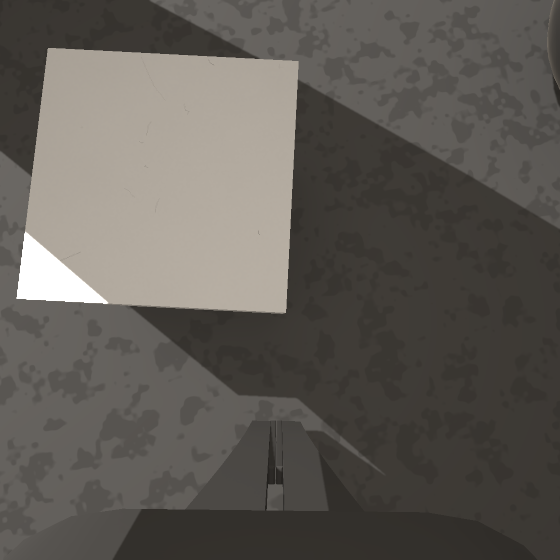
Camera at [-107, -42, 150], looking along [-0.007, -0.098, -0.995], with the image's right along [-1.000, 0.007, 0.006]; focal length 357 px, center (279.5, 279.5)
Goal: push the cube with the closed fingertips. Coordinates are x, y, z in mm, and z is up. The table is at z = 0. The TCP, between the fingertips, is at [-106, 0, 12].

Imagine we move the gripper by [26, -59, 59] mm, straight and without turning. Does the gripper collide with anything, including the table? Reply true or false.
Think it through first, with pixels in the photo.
Path of the gripper's tip: [276, 426] to [158, 236]
Height above the table: 12 mm to 71 mm
After 61 mm, a finger hits the cube at [240, 309].
Answer: true

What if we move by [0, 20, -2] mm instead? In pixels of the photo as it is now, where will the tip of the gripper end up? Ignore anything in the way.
[276, 481]
